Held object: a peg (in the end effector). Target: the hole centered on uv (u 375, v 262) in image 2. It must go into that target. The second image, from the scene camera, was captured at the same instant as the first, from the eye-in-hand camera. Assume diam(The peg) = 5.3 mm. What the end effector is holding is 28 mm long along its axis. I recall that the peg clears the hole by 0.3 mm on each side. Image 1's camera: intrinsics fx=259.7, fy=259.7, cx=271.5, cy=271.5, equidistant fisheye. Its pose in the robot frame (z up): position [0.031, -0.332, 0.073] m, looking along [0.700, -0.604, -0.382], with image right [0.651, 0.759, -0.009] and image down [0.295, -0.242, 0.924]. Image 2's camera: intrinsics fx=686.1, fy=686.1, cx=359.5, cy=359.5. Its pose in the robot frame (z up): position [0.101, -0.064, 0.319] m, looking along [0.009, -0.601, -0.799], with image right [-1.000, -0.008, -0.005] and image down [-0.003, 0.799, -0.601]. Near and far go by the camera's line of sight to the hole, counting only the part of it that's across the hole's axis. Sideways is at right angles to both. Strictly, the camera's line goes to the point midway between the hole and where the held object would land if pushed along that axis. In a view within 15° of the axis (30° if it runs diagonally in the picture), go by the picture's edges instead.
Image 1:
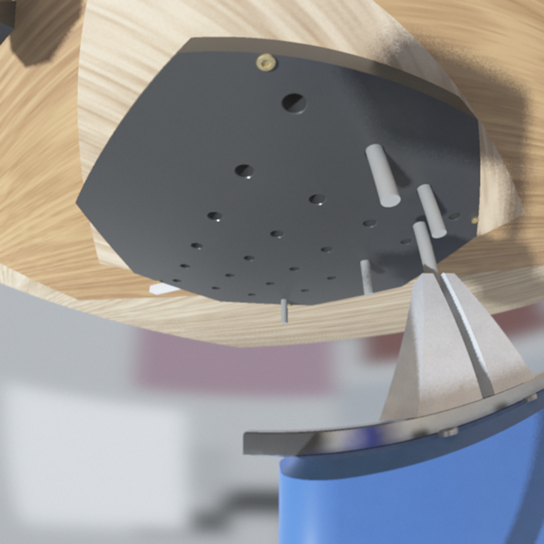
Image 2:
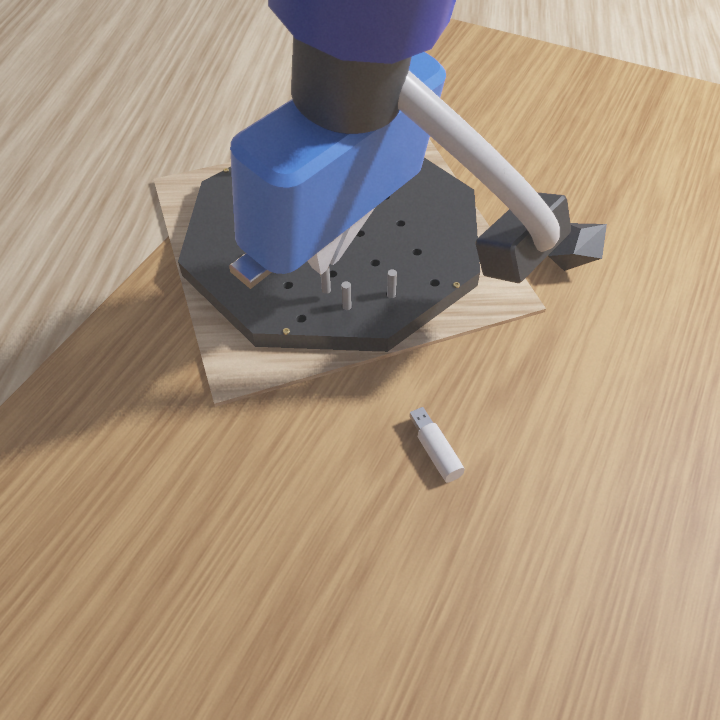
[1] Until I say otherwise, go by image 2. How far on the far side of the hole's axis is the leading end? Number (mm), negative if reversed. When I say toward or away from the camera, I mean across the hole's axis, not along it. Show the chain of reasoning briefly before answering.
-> Image 2: leading end at (326, 290), hole at (375, 262)
Image 1: leading end at (419, 225), hole at (317, 199)
Let g be the gap along the axis, d the offset away from image 2's camera, and s the offset to the right in image 2
s ≈ -29.7 mm
In image 2 it looks -16.5 mm out along the axis: 0.71 g + 0.71 d + 0.03 s = -16.5
In image 1 it looks 39.4 mm across the axis (right is positive): -0.86 d - 0.5 s = 39.4
Solving: g = 6.6 mm, d = -28.5 mm
=> -28.5
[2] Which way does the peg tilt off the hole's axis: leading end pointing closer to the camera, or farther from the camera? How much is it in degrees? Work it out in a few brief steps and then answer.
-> Leading end at (326, 290)
10 mm back along its center line: (325, 278)
If it were straight, that would be at (325, 278)
The difference has a component of 0.1 px closer to the camera
At about 1.27 px/mm, that's 0.1 / 1.27 = 0.1 mm
Its tail end leans asin(0.1 / 10) = 1° that way, so its leading end points farther from the camera
=> farther, 1°
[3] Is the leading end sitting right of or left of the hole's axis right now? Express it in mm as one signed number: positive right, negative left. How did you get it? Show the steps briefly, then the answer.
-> Leading end at (326, 290), hole at (375, 262)
Gap along the axis ≈ 6.4 mm
Pushed straight in, it lands at (326, 297)
Its miss has a component of 49.0 px left
Scale that way ≈ 1.65 px/mm
Offset = 49.0 / 1.65 = 29.7 mm
=> -29.7
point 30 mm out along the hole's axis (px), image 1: (324, 279)
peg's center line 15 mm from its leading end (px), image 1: (428, 260)
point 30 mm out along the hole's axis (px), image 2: (375, 226)
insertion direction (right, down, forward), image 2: [0.01, 0.60, 0.80]
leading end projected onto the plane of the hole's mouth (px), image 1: (415, 211)
